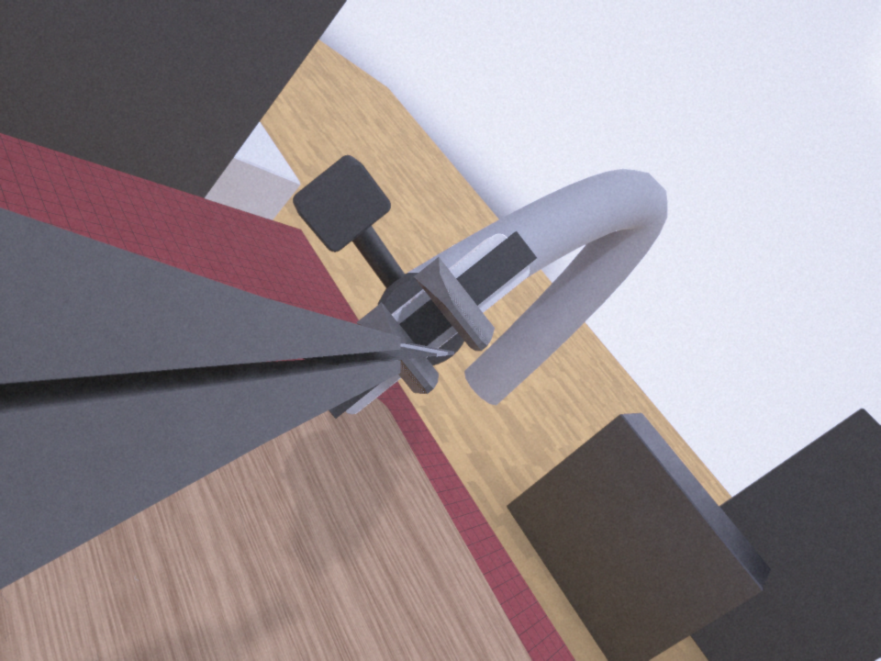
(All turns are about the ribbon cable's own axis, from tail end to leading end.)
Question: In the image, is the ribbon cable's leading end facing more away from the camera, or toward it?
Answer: Away

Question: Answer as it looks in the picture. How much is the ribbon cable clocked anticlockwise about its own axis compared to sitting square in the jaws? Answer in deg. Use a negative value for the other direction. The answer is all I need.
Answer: -9

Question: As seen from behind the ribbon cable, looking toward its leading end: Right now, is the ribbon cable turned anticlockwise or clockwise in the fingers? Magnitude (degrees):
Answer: Clockwise, 9°
